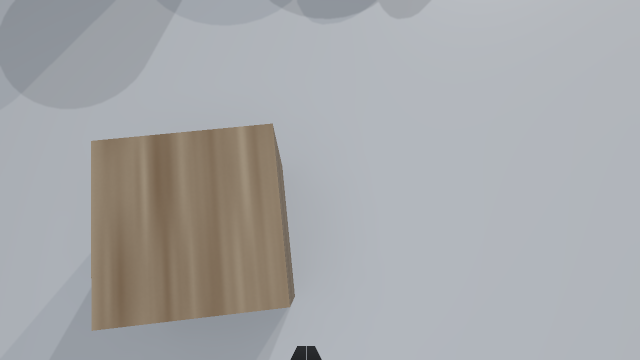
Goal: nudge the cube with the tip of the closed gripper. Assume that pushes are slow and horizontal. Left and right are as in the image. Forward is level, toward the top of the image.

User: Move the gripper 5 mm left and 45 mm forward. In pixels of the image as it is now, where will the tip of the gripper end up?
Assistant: (291, 206)

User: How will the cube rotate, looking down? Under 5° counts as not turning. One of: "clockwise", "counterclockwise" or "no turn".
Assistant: counterclockwise
